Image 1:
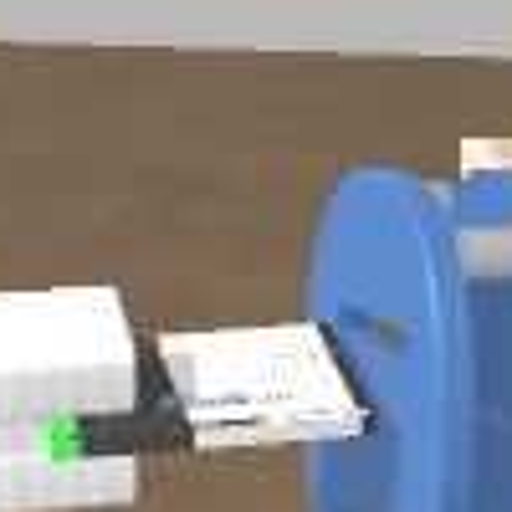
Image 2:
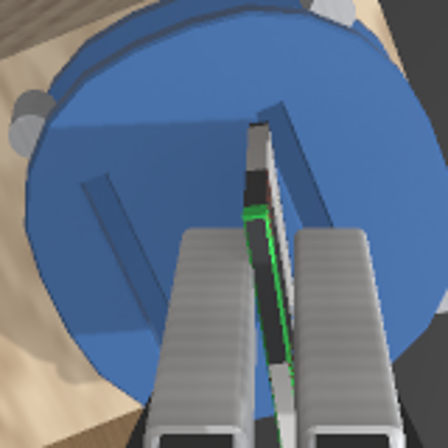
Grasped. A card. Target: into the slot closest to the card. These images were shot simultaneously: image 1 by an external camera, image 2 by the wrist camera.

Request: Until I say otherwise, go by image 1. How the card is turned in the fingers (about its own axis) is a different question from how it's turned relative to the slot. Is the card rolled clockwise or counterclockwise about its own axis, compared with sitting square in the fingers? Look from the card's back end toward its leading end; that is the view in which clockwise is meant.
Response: Counterclockwise
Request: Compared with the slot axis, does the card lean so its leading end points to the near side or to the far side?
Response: Near side
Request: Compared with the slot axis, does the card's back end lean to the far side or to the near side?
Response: Far side
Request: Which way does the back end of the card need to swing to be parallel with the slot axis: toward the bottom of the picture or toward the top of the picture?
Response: Up
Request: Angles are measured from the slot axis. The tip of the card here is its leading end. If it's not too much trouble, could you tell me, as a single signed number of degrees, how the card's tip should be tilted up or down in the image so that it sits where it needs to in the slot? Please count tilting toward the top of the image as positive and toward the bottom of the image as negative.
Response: -4°
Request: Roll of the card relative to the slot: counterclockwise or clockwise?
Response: Clockwise
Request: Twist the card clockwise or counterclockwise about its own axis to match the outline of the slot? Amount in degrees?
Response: Counterclockwise, 13°
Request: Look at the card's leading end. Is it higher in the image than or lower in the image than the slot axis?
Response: Lower
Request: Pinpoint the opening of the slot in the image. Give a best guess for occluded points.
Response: (372, 334)
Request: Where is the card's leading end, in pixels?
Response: (354, 376)
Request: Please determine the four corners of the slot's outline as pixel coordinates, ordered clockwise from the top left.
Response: (337, 302), (408, 337), (408, 367), (337, 331)
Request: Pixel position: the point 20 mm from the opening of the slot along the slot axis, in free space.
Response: (175, 338)
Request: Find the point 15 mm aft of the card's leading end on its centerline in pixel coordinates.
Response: (203, 389)
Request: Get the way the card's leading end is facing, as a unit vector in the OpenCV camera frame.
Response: [0.98, -0.06, 0.16]
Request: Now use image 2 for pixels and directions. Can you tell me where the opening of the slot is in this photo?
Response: (308, 208)
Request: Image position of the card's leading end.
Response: (275, 227)
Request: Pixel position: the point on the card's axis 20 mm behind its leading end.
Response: (275, 295)
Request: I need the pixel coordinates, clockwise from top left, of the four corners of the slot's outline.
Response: (255, 114), (280, 104), (359, 296), (335, 306)
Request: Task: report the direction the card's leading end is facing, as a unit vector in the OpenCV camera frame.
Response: [0.00, -0.31, 0.95]
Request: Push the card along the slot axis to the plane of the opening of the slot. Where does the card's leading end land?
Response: (273, 221)
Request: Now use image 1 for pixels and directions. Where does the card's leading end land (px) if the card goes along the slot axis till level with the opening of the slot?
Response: (371, 376)
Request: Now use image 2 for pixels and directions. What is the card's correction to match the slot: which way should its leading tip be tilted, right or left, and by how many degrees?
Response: Left, 5 degrees
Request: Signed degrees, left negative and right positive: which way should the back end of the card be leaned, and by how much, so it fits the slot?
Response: +5°
